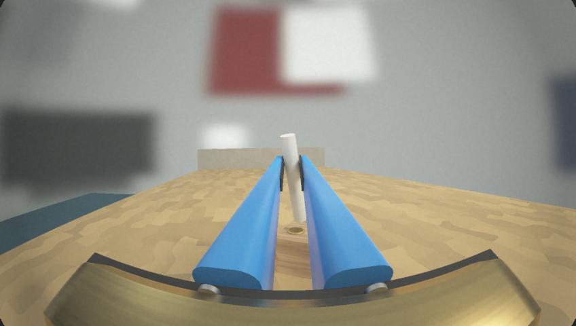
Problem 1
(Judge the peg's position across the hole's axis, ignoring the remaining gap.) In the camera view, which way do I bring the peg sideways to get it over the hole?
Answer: To the left
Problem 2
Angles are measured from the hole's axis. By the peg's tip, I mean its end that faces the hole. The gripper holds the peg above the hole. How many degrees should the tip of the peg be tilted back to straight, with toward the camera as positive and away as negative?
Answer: +17°
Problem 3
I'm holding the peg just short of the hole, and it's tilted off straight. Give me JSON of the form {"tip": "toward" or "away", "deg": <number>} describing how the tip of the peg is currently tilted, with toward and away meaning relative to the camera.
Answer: {"tip": "away", "deg": 17}
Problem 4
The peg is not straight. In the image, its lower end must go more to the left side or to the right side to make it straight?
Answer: left
